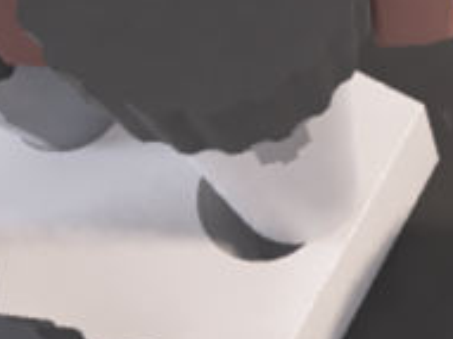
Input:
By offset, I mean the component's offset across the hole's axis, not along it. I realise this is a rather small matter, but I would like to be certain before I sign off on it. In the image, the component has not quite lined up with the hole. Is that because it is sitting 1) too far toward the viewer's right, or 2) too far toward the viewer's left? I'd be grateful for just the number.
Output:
1
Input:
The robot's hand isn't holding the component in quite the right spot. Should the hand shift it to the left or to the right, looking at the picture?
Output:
It should shift it to the left.
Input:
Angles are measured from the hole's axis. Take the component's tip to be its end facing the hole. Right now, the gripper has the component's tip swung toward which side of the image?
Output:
Left
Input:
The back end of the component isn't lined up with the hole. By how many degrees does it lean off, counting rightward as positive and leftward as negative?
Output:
+6°
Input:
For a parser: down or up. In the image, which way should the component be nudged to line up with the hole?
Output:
down
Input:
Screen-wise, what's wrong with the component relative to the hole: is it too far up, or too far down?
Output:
It's too far up on the screen.
